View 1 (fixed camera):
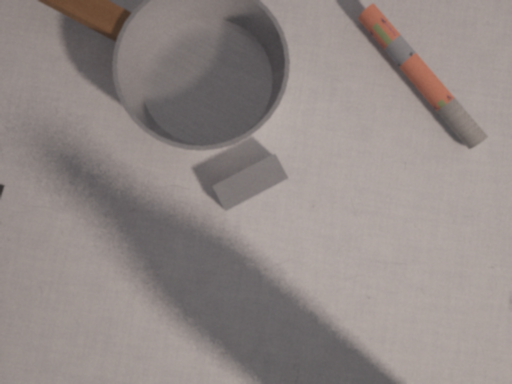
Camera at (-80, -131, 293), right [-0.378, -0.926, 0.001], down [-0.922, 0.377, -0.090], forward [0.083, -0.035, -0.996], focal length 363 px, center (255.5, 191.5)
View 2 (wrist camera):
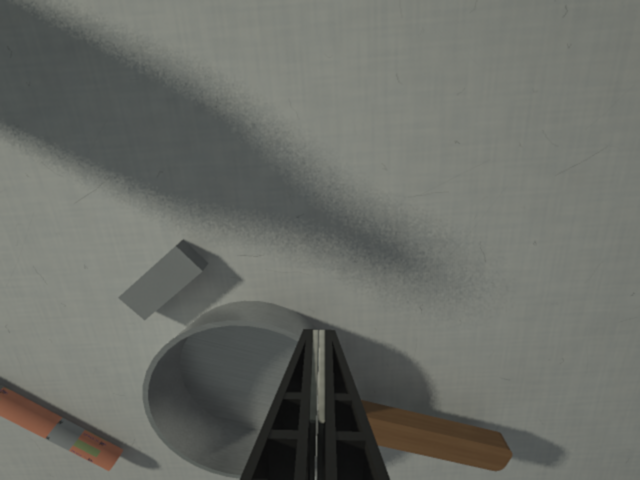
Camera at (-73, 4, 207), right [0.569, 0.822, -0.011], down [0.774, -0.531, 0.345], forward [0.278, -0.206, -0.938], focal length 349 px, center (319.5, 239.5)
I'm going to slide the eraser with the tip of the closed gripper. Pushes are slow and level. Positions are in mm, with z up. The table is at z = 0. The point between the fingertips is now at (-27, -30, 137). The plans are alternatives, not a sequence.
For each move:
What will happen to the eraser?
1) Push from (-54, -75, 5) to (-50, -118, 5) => It slides along with almost no turn.
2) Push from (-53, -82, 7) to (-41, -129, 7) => It slides, and turns clockwise by about 20° (seen from above).
